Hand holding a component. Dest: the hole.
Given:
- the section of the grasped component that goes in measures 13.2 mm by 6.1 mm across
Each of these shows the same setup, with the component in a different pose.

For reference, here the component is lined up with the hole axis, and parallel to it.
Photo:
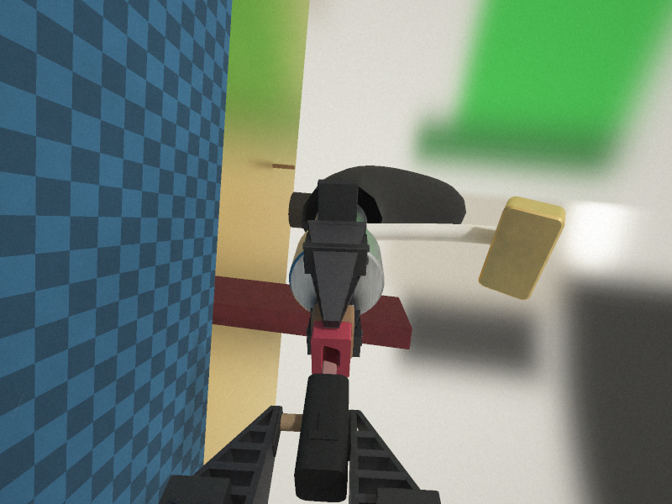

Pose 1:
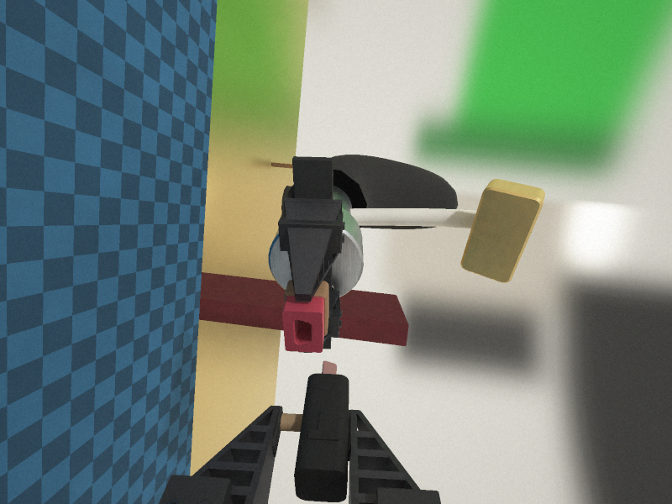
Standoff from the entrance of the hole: 12.7 mm

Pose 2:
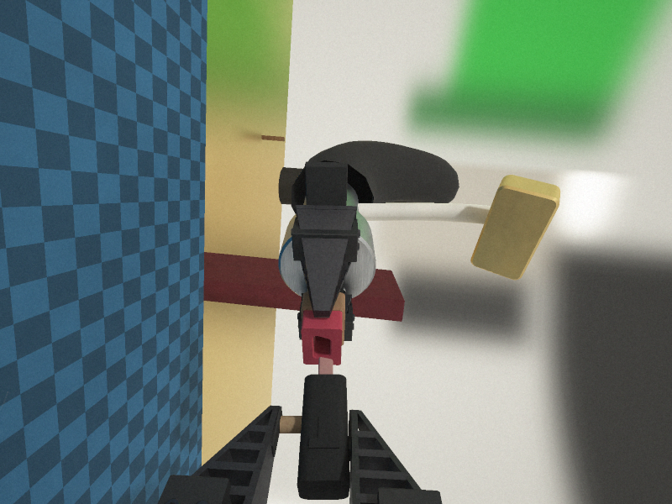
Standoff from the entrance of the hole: 8.5 mm

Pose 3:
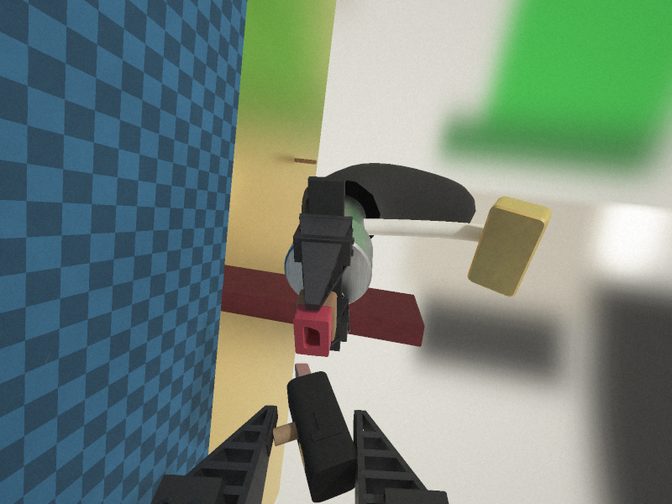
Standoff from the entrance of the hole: 25.4 mm

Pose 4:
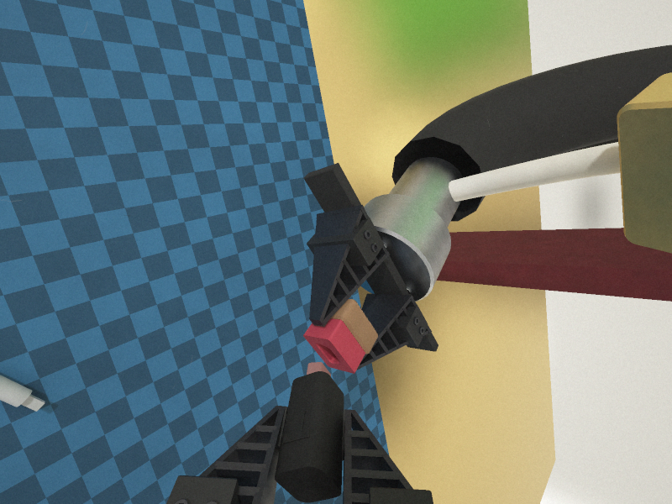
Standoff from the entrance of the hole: 9.2 mm

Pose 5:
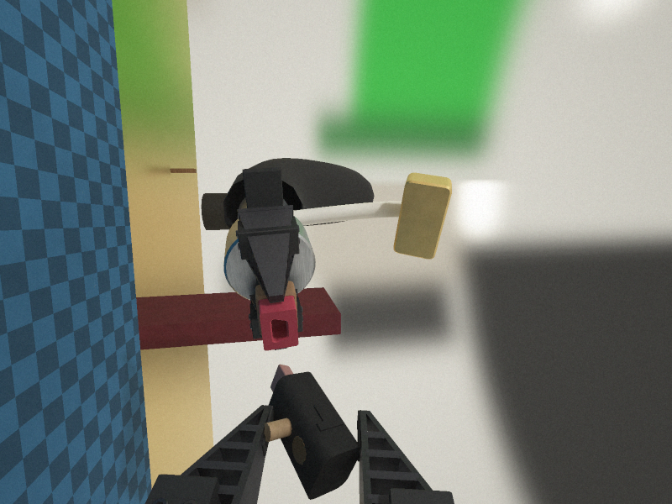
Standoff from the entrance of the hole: 27.2 mm

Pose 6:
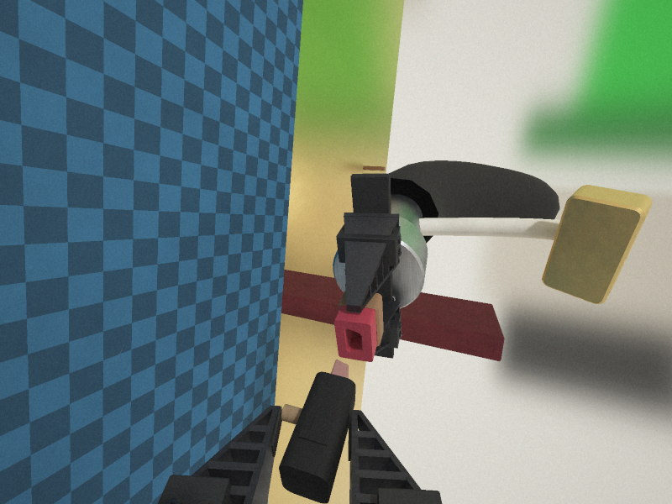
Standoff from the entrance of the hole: 19.7 mm

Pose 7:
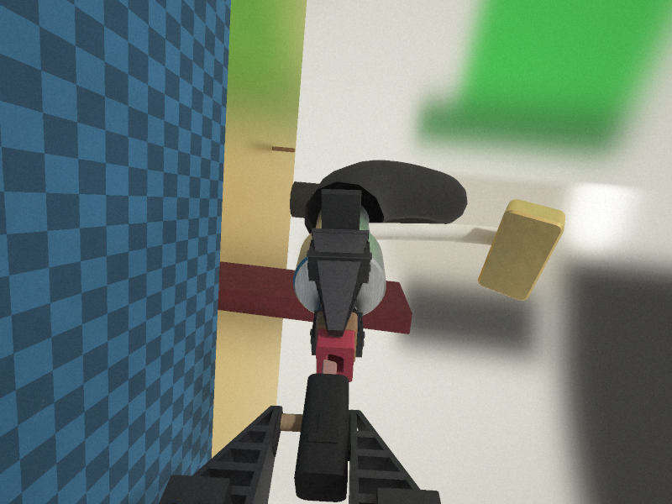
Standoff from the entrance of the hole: 9.9 mm
